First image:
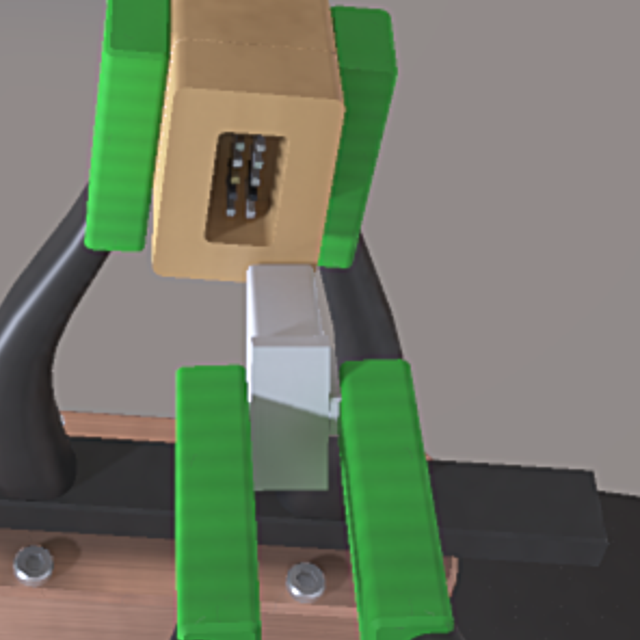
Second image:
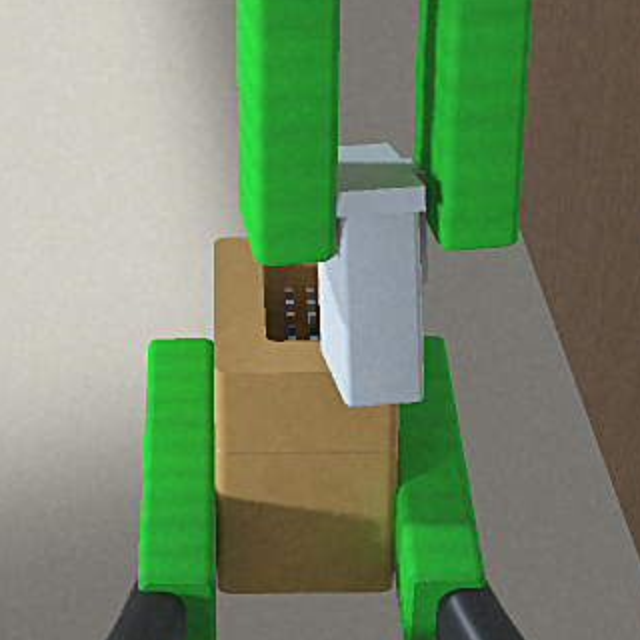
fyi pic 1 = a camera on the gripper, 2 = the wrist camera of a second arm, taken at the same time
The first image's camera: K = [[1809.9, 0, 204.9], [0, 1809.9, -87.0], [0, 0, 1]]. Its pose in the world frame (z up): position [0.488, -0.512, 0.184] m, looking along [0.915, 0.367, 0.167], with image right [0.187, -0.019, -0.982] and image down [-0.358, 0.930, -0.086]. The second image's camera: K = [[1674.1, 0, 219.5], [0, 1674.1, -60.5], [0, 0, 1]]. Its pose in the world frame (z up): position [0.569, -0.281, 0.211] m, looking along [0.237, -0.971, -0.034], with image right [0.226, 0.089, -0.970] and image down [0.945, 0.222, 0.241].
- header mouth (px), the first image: [246, 190]
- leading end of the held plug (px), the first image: [279, 323]
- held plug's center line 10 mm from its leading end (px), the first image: [285, 374]
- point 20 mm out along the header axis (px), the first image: [254, 332]
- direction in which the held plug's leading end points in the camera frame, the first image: [-0.01, -0.26, 0.96]
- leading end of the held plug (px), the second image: [370, 375]
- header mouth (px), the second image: [301, 299]
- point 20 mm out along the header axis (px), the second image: [303, 104]
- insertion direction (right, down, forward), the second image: [0.01, 0.94, 0.35]
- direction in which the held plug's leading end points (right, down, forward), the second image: [0.04, 0.99, 0.12]
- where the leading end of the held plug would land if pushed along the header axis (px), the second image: [370, 394]
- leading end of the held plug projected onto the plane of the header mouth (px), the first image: [278, 310]
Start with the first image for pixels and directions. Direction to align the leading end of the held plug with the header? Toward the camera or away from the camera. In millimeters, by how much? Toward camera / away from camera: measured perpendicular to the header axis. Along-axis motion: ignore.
toward, 15.3 mm
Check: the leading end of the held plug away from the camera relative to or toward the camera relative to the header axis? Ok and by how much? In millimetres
away, 15.3 mm
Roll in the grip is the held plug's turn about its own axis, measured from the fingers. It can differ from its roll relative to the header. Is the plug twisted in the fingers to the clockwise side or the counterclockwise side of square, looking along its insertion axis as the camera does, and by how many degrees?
the clockwise side, 2 degrees
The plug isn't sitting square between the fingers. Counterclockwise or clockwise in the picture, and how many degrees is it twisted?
Clockwise, 2°
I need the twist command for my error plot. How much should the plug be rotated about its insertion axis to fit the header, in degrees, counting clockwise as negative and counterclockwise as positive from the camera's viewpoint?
-6°
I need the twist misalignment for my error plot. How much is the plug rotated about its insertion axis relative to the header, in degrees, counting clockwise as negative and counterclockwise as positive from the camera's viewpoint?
6°
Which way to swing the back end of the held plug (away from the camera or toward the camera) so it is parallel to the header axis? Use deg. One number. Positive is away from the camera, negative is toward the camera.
14
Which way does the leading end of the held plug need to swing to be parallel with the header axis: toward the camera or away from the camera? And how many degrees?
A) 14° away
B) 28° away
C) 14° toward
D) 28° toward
C
